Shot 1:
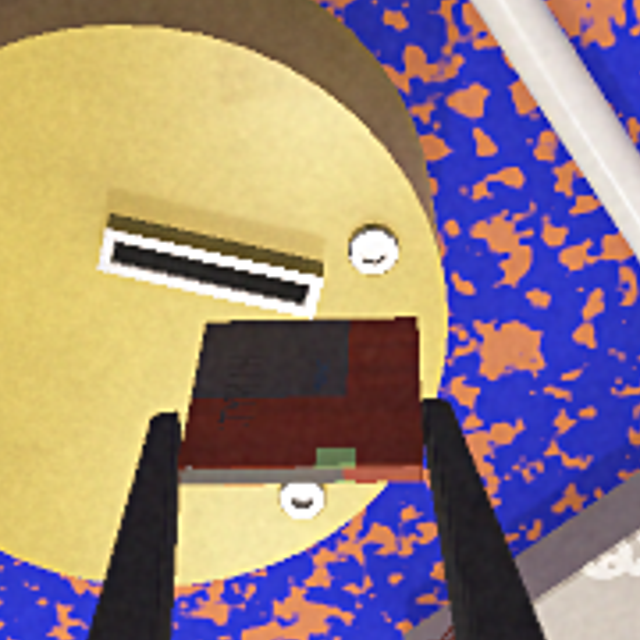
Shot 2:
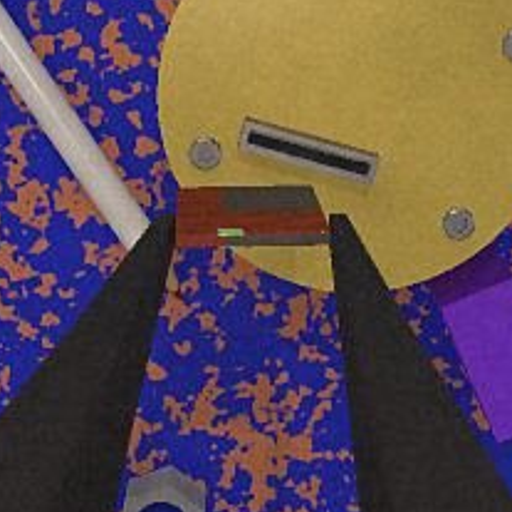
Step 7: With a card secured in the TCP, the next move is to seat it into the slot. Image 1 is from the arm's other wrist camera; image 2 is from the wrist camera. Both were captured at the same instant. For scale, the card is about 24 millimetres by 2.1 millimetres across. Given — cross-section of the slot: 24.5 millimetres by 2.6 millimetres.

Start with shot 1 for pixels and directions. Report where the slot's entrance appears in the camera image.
(210, 274)
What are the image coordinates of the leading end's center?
(312, 326)
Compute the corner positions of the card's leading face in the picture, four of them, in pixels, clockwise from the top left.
(205, 320), (418, 316), (418, 332), (207, 337)
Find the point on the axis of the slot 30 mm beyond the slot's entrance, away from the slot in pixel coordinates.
(195, 388)
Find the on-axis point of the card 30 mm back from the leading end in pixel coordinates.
(300, 465)
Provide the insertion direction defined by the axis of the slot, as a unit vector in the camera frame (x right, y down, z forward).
[0.01, -0.50, 0.86]
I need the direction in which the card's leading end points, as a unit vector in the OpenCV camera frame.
[0.04, -0.51, 0.86]
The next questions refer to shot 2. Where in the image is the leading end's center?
(244, 191)
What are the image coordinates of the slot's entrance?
(309, 153)
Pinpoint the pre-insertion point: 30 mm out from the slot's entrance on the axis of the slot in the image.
(319, 191)
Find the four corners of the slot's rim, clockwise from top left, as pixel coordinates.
(251, 130), (370, 164), (366, 176), (247, 143)
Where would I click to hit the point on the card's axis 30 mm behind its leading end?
(253, 236)
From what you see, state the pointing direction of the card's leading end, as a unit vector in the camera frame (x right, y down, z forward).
[-0.07, -0.23, 0.97]
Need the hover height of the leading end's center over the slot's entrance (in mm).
20.6 mm
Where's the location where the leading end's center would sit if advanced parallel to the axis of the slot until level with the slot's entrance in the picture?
(244, 165)
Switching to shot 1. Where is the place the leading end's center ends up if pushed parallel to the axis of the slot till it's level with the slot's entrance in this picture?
(312, 252)
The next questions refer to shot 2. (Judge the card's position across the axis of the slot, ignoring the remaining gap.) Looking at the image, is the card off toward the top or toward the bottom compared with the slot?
It's off toward the bottom of the image.
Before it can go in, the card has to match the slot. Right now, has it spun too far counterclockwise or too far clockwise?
counterclockwise
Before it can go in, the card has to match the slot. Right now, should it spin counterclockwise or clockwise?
clockwise
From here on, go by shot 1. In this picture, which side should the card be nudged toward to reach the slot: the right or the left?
It should be nudged toward the left.
